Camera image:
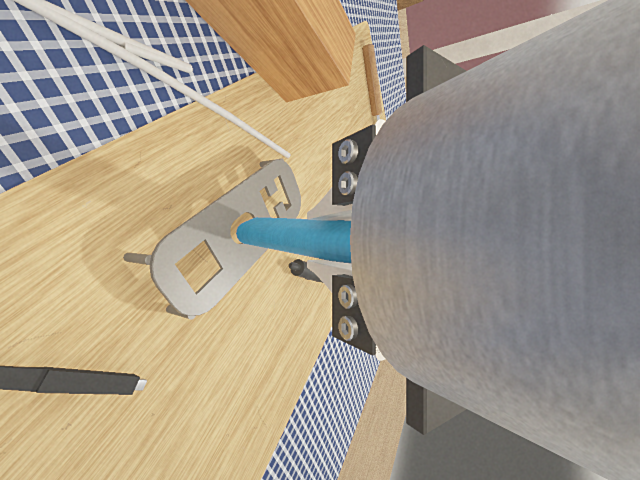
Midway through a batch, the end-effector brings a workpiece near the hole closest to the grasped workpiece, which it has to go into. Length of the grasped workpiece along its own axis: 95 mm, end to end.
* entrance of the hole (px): (244, 227)
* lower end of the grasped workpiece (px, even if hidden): (251, 230)
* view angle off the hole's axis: 44°
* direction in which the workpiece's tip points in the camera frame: [-0.64, -0.08, 0.76]
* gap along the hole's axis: 8.7 mm
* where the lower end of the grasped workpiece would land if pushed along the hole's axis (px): (241, 230)
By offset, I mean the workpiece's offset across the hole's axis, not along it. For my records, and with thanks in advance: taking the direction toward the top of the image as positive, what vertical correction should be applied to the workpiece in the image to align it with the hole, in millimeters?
+1.5 mm
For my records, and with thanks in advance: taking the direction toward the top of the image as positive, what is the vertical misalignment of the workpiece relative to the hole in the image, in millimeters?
-1.5 mm
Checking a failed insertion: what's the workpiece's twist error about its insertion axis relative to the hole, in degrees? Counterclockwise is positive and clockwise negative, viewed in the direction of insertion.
-10°
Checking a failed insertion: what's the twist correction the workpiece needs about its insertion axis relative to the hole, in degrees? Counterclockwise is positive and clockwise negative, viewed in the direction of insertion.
10°
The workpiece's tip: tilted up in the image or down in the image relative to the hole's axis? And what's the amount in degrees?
up, 2°
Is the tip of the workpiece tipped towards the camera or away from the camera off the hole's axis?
away
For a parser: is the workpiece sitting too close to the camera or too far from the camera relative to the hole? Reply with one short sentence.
It is too close to the camera.
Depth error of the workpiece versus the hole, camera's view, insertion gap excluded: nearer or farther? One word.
nearer
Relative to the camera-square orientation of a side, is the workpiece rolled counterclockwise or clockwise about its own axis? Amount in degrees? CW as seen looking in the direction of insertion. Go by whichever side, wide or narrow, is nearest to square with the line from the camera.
counterclockwise, 30°
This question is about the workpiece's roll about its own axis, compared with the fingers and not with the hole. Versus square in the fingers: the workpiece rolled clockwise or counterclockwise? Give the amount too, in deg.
counterclockwise, 25°
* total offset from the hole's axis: 2.8 mm
